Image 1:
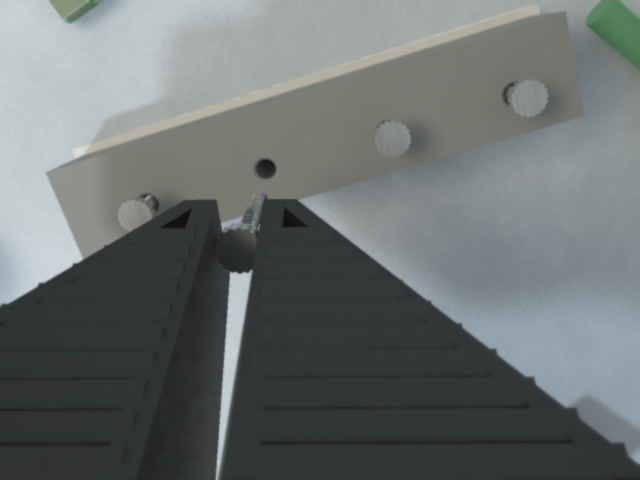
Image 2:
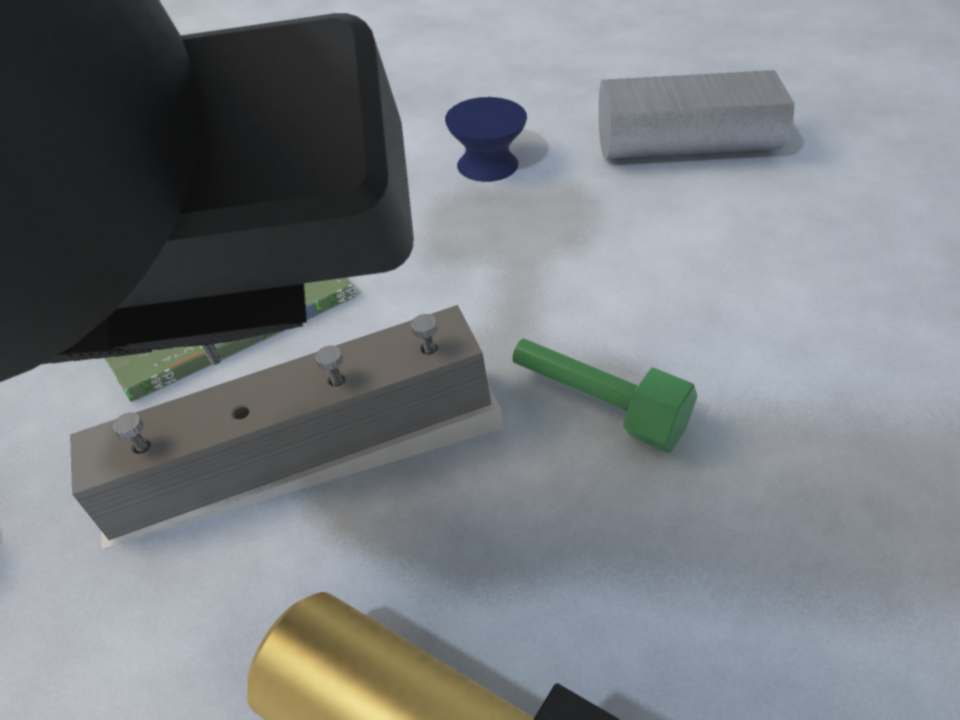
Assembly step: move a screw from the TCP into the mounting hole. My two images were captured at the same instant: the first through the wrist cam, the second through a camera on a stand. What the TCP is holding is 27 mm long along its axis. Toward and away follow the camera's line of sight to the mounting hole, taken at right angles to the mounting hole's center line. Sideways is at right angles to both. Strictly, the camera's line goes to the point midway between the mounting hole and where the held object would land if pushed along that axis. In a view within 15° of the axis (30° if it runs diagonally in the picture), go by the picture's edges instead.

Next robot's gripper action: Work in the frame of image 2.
Tilt the screw's tail end 2° right and 2° farther from the camera, pivoting on its leading end. Move the screw 1 mm farther from the camera. Then slide it straight in.
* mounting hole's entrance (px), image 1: (265, 169)
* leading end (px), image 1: (260, 197)
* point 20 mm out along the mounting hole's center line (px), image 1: (256, 189)
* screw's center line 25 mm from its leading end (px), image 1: (241, 245)
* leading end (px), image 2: (216, 361)
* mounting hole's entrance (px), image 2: (240, 412)
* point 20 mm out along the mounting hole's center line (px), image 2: (216, 362)
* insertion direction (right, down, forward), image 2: [0.12, 0.68, 0.72]
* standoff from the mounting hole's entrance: 22 mm
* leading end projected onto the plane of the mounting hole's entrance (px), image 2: (243, 414)
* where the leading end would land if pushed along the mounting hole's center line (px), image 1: (270, 174)
